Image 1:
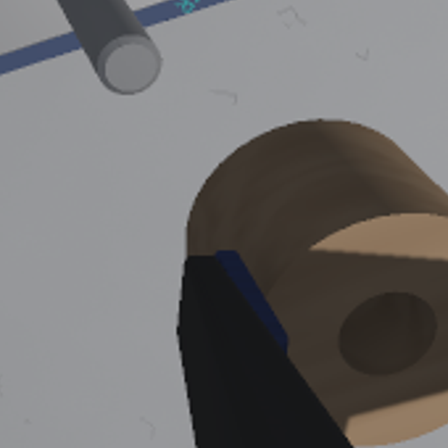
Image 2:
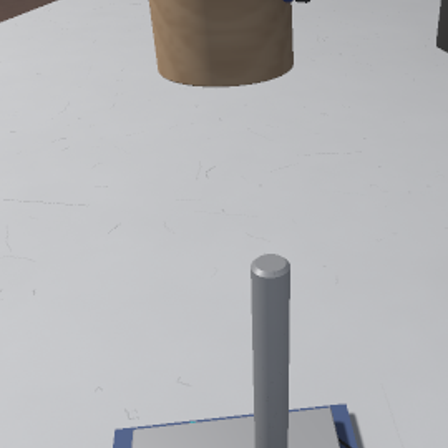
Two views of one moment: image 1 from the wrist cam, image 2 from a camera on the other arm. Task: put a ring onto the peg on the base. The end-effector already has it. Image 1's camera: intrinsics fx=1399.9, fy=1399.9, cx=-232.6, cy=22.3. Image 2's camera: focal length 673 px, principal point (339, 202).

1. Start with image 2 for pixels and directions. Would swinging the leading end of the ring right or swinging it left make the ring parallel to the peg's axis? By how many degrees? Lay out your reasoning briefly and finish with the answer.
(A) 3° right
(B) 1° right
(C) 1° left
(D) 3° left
Leading end at (226, 66)
10 mm back along its center line: (222, 11)
If it were straight, that would be at (224, 12)
The difference has a component of 2.6 px left
At about 5.72 px/mm, that's 2.6 / 5.72 = 0.5 mm
Its rear end leans asin(0.5 / 10) = 3° that way, so its leading end points right
Answer: D
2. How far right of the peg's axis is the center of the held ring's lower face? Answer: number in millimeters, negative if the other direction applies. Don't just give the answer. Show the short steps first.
Leading end at (226, 66), peg at (270, 262)
Gap along the axis ≈ 42.2 mm
Pushed straight on, it lands at (233, 255)
Its miss has a component of 36.4 px left
Scale that way ≈ 4.7 px/mm
Offset = 36.4 / 4.7 = 7.7 mm
Answer: -7.7
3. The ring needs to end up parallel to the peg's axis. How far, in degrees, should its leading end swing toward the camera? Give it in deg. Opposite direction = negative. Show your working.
If it were straight, the ring would be seen about 71° from end-on
It's seen about 74° from end-on
Its rear end leans 74 - 71 = 3° away from the camera, so its leading end points toward the camera
Answer: -3
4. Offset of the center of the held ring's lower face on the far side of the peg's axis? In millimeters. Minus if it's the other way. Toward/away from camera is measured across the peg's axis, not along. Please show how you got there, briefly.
Image 2: leading end at (226, 66), peg at (270, 262)
Image 1: leading end at (303, 226), peg at (130, 67)
Let g be the gap along the axis, d the offset away from image 2's camera, and s the offset to the right in image 2
s ≈ -7.8 mm
In image 2 it looks 36.1 mm out along the axis: 0.82 g + 0.58 d + 0.02 s = 36.1
In image 1 it looks 22.6 mm out along the axis: 0.43 g + 0.87 d - 0.26 s = 22.6
Solving: g = 42.3 mm, d = 2.8 mm
Answer: 2.8
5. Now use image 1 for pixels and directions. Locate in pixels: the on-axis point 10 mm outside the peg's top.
(148, 97)
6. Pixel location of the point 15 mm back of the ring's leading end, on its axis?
(367, 308)
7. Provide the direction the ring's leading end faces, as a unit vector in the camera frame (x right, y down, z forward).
[-0.04, -0.37, 0.93]
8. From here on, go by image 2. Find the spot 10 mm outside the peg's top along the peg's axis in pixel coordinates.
(270, 222)
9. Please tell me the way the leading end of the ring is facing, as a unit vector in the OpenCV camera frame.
[0.00, 0.89, 0.46]
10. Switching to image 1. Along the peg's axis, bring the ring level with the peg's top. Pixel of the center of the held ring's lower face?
(194, 73)
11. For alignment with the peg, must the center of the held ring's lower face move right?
No
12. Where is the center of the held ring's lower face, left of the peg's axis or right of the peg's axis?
Right
